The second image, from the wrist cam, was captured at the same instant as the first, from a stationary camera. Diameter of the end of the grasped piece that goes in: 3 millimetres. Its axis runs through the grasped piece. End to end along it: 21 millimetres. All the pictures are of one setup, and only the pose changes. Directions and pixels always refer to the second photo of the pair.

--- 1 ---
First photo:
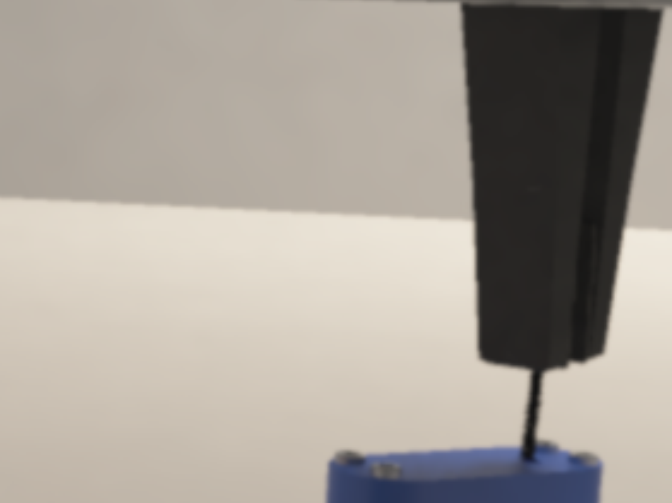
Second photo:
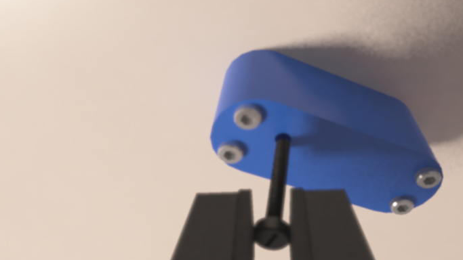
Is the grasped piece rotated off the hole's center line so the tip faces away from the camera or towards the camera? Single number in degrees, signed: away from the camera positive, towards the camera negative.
0
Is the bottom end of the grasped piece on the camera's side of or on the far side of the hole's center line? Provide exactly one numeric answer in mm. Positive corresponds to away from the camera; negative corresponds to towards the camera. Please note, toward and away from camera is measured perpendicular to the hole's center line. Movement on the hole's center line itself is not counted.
1.0
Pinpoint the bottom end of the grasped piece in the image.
[283, 143]

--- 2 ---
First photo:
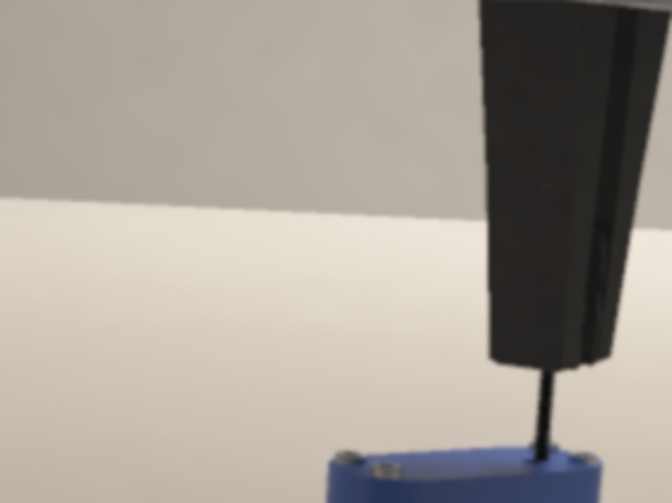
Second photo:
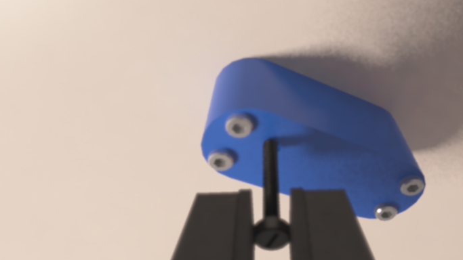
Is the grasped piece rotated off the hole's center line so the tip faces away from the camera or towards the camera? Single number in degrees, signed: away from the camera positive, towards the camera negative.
0
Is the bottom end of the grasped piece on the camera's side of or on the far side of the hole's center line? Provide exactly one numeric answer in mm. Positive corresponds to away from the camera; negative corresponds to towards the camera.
-1.3
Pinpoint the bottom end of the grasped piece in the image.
[270, 143]

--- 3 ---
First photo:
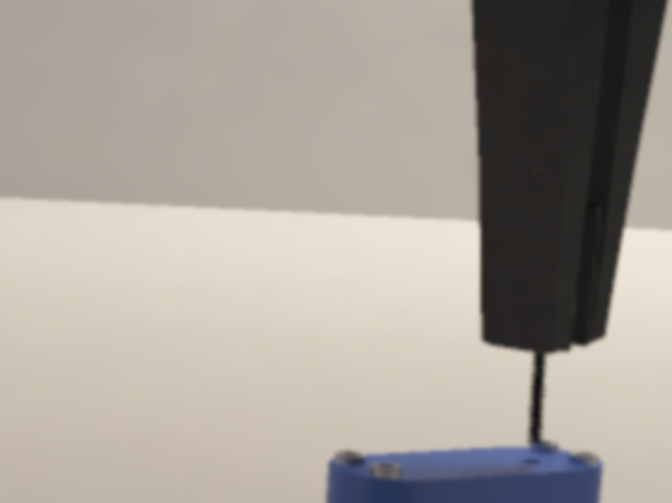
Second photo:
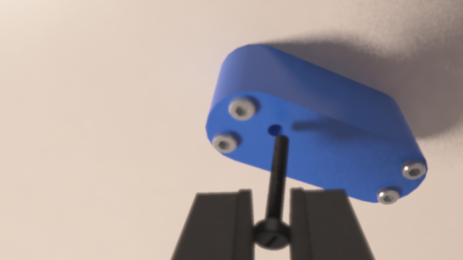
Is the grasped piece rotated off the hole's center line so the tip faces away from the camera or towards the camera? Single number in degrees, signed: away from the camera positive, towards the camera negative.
-3
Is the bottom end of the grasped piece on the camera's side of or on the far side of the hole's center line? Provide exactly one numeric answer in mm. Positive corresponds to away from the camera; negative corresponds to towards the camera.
-0.7
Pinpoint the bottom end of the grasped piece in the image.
[282, 139]
